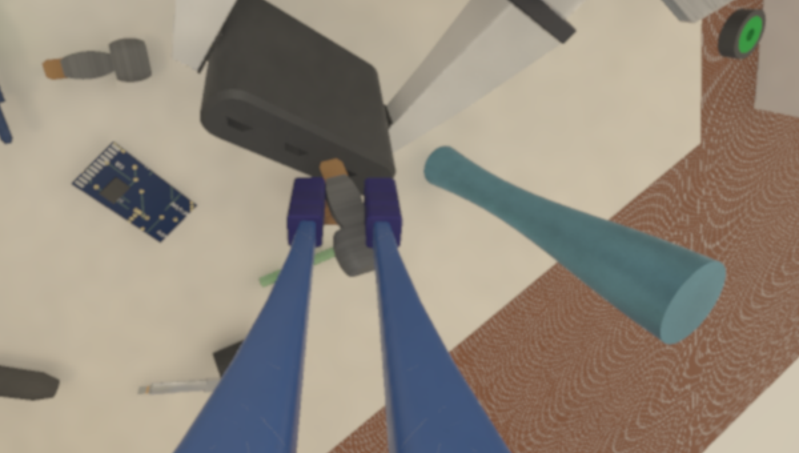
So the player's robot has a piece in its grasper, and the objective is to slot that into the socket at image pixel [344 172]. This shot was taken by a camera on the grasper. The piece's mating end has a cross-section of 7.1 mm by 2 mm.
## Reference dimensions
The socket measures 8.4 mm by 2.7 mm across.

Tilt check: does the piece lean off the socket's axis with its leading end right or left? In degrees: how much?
15° left
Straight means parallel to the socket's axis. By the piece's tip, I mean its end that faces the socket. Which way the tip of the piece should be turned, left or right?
It should be turned to the right.
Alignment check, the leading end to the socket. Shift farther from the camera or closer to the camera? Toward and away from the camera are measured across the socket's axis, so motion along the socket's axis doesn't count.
farther
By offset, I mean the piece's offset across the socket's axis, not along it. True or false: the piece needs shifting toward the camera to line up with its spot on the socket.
False
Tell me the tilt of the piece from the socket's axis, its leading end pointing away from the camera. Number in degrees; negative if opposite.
-15
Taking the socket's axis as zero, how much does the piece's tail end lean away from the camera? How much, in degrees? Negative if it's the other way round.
+15
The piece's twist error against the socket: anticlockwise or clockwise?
The twist error is anticlockwise.
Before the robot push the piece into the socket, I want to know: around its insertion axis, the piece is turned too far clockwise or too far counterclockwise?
Too far counterclockwise
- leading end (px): [328, 161]
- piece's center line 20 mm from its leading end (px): [352, 220]
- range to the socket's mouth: 14.9 cm
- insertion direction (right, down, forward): [-0.08, -0.79, 0.61]
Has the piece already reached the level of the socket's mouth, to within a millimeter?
yes
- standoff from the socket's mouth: 1 mm
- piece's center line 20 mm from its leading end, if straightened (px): [332, 216]
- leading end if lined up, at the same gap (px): [345, 174]
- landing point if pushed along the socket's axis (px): [328, 159]
